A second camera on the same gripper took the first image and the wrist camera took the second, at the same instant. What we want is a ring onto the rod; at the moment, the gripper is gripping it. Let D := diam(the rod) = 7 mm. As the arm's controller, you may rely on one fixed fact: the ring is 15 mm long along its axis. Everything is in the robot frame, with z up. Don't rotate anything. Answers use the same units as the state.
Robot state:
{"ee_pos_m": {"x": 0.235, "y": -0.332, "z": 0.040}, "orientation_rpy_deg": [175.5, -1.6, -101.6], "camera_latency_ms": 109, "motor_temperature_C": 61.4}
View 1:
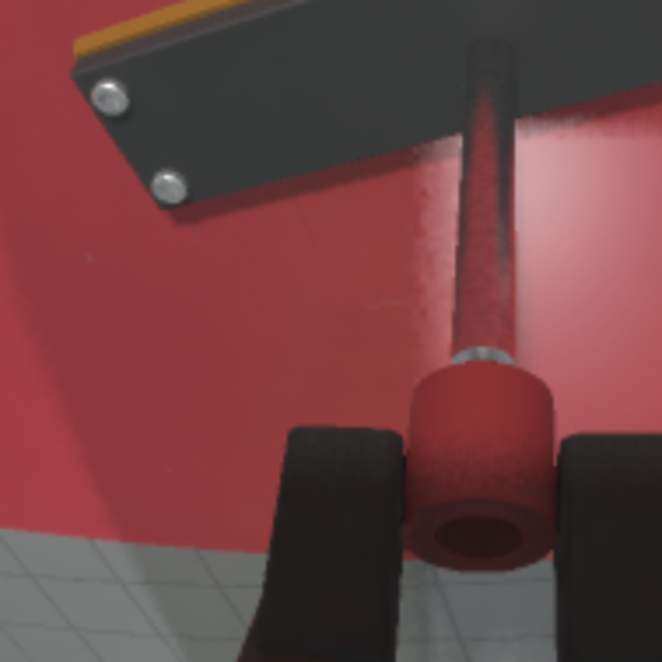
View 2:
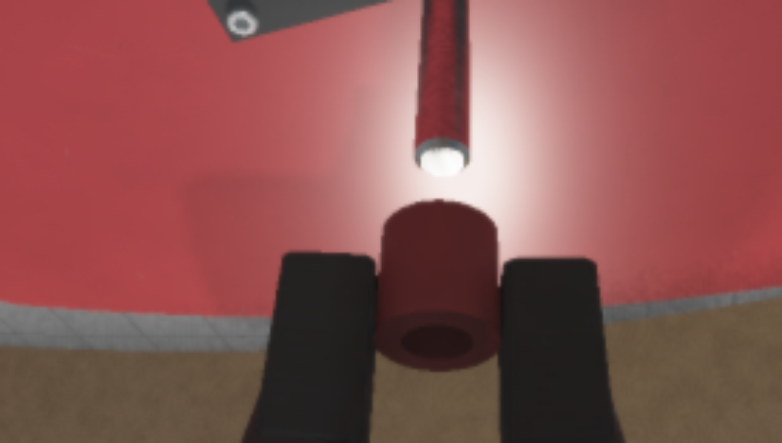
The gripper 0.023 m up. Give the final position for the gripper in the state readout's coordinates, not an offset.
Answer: {"x": 0.235, "y": -0.332, "z": 0.063}
